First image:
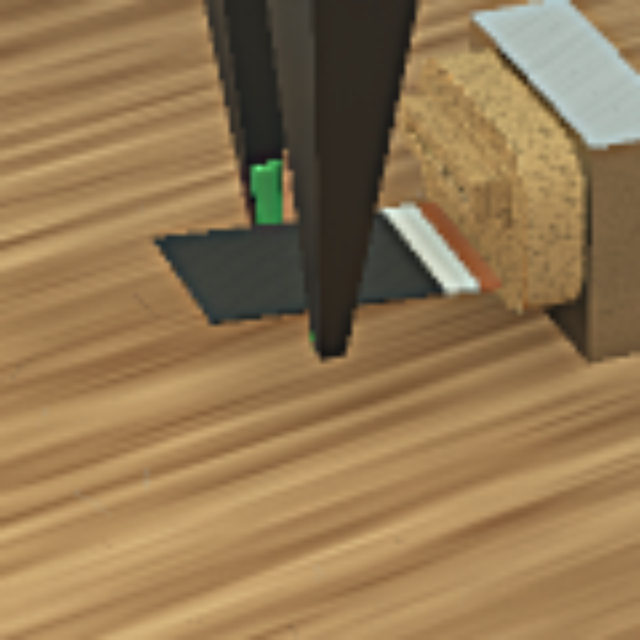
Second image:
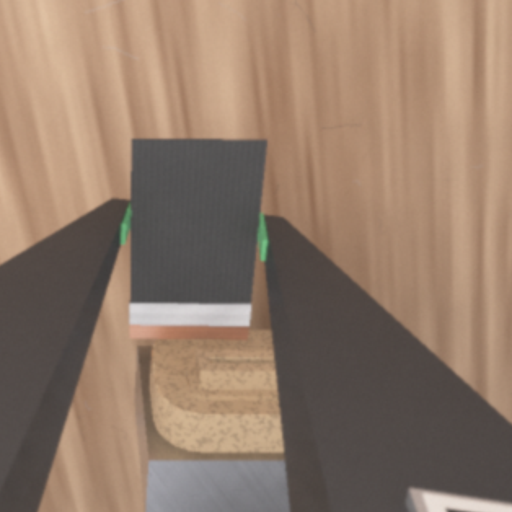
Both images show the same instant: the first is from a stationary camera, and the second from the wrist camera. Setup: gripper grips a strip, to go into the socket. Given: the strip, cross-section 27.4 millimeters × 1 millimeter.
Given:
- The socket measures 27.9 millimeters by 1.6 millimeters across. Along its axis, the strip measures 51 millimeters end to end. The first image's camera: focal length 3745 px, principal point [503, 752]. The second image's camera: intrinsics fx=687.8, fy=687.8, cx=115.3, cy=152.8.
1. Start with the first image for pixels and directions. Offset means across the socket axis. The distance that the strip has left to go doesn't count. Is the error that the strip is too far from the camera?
No
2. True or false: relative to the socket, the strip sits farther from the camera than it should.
False
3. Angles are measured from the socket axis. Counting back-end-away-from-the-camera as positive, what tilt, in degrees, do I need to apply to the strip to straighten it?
5 degrees
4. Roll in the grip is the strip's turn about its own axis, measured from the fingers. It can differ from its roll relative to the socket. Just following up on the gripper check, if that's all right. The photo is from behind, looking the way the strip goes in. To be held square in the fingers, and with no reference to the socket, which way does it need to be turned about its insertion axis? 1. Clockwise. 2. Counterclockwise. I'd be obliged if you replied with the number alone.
1
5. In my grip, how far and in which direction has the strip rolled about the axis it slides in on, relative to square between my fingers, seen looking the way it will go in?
8° counterclockwise
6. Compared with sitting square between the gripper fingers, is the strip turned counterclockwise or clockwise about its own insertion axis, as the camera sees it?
Counterclockwise
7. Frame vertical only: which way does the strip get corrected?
Toward the top
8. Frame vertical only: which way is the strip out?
Toward the bottom
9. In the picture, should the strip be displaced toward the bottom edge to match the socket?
No
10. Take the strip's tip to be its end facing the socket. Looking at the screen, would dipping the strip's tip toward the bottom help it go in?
No
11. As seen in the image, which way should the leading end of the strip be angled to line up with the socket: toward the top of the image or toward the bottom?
top
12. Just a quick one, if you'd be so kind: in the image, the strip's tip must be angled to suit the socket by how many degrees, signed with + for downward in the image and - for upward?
-3°
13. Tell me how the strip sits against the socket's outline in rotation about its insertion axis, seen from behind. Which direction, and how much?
Clockwise, 3 degrees
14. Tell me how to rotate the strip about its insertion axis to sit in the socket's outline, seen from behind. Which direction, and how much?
Counterclockwise, 3 degrees
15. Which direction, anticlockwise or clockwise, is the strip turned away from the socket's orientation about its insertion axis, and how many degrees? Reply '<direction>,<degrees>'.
clockwise,3
